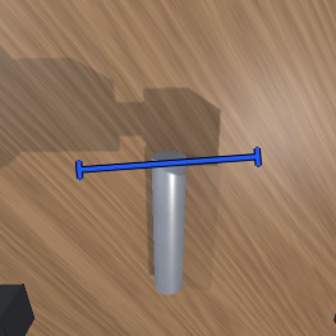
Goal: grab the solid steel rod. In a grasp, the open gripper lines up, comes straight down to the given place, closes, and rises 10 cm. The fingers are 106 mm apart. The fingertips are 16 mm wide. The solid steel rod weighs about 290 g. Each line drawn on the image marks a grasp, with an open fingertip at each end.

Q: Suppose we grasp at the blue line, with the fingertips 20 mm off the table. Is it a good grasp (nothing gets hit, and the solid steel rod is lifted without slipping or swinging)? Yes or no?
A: No
